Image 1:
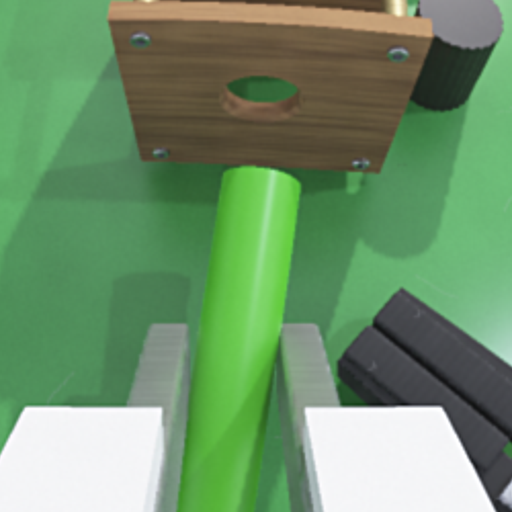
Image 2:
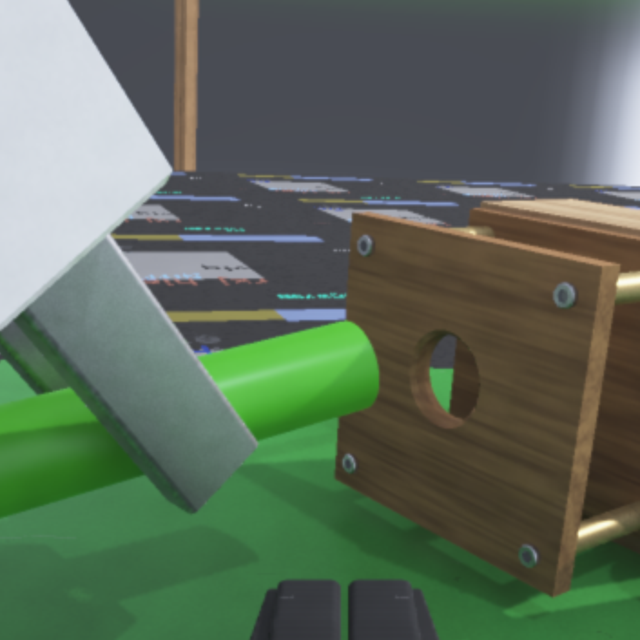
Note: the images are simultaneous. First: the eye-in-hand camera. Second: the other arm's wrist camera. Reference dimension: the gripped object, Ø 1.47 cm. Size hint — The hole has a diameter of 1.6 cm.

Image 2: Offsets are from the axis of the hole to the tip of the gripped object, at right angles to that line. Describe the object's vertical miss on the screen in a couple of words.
Too far up
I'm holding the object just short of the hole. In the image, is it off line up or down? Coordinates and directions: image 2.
up
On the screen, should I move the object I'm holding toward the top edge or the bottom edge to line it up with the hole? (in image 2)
bottom
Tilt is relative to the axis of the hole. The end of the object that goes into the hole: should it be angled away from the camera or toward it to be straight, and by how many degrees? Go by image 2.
Away from the camera, 8°
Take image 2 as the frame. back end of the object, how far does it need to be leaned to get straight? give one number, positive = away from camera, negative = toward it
-8°
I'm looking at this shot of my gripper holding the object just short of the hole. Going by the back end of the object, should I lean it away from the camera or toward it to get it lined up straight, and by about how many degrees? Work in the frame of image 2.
Toward the camera, 8°
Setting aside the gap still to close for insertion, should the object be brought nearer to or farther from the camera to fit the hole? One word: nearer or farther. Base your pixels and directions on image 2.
farther
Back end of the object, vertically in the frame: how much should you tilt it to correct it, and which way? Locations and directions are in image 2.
5°, up
